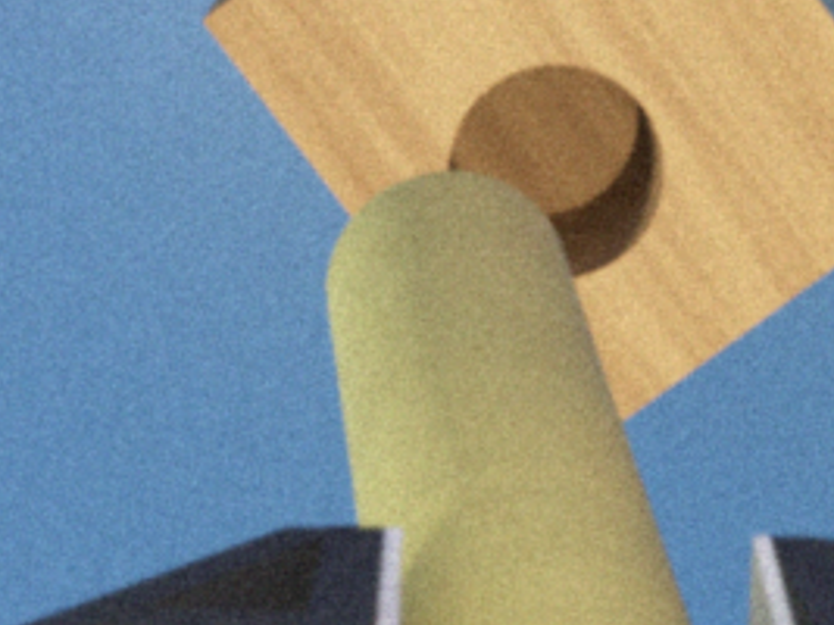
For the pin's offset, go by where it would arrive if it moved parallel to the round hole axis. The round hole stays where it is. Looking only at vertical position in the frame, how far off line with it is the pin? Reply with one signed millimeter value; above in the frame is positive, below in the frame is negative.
-1.9 mm

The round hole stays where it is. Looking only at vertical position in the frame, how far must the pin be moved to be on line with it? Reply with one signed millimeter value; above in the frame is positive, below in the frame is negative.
+1.9 mm

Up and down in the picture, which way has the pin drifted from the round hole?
Down

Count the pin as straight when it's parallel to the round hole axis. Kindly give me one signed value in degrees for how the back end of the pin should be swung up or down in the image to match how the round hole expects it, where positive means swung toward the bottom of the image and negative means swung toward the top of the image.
-9.5°

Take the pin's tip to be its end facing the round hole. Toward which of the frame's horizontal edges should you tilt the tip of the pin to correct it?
Toward the bottom edge

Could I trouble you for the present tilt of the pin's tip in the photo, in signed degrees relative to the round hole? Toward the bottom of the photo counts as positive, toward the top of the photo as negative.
-9.5°

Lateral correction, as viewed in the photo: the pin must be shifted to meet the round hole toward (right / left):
Right

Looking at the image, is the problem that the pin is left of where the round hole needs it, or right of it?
It's left of it.

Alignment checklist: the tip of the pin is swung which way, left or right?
left

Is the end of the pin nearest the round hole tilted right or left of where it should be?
left

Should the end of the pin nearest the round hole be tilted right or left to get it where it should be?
right
